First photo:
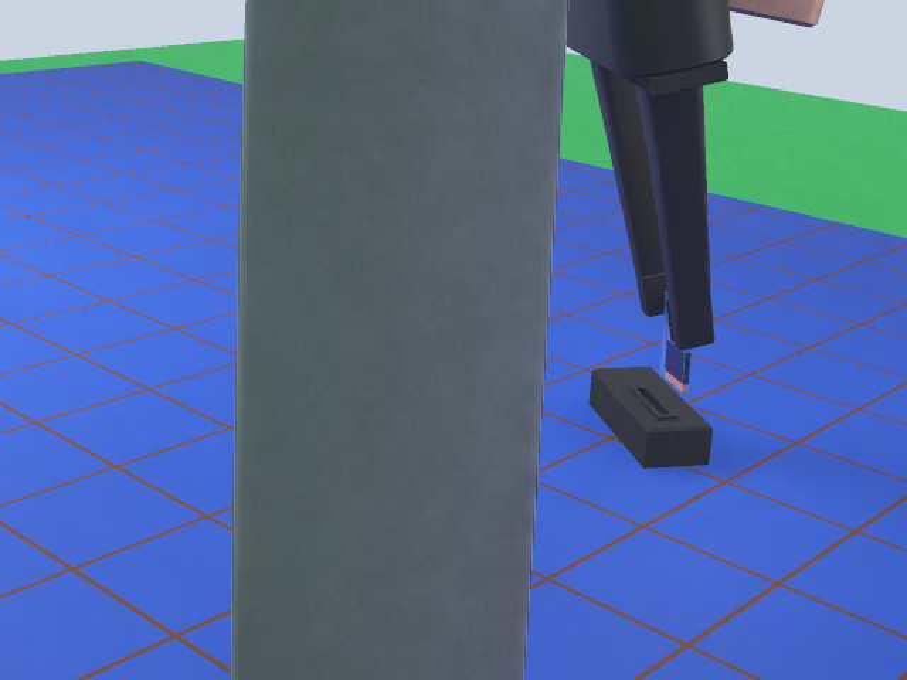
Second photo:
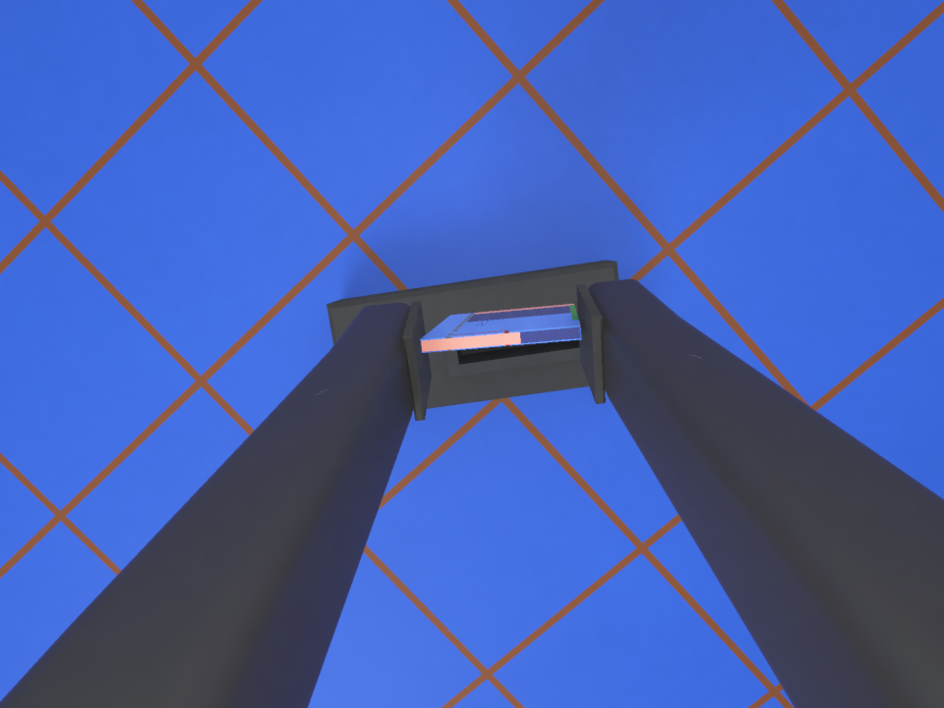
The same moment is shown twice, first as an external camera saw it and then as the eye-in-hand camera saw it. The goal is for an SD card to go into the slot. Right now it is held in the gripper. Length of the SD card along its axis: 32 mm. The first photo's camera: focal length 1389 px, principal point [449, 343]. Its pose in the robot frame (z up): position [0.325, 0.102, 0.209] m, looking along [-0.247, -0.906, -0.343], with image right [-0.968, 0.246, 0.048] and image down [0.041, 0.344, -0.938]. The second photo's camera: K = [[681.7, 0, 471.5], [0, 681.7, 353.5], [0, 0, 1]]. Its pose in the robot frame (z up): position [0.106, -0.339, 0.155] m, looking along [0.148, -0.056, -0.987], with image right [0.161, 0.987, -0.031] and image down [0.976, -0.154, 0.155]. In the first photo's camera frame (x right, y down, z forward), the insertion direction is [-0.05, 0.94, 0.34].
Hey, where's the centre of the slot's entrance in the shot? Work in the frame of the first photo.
[653, 400]

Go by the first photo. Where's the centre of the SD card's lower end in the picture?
[673, 383]

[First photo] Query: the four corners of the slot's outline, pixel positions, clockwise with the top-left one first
[636, 388], [645, 387], [670, 413], [661, 414]

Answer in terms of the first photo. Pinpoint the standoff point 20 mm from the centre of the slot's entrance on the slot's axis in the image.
[658, 350]

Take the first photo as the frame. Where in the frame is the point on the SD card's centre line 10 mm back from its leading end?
[675, 357]

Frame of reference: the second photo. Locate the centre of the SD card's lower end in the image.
[512, 314]

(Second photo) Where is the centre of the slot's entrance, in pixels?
[518, 348]

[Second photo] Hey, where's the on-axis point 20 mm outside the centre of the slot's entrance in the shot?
[522, 364]

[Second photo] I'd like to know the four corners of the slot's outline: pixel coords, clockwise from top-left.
[456, 348], [579, 331], [581, 347], [459, 364]

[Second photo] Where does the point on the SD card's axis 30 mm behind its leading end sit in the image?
[500, 337]

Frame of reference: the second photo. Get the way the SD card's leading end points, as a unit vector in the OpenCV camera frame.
[0.12, -0.17, 0.98]

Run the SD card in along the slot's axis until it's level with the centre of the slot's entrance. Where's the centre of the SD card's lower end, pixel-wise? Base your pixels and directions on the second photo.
[511, 311]

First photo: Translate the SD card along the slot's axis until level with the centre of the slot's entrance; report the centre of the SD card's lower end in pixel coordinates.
[672, 399]

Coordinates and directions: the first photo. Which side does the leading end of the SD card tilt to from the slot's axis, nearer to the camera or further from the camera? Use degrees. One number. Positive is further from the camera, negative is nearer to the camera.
-4

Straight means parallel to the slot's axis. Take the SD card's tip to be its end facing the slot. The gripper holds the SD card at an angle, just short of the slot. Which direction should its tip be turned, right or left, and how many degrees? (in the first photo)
Left, 2 degrees

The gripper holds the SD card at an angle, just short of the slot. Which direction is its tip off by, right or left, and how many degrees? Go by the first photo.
Right, 2 degrees

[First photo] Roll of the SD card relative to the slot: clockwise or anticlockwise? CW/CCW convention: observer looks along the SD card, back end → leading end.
Clockwise

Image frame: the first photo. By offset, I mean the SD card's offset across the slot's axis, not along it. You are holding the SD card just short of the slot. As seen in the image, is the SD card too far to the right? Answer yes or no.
Yes

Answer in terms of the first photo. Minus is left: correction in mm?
-6.8 mm

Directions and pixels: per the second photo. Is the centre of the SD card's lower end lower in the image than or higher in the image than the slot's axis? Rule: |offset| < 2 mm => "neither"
Higher

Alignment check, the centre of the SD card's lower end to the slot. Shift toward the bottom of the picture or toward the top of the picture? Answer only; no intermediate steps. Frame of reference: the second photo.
Down
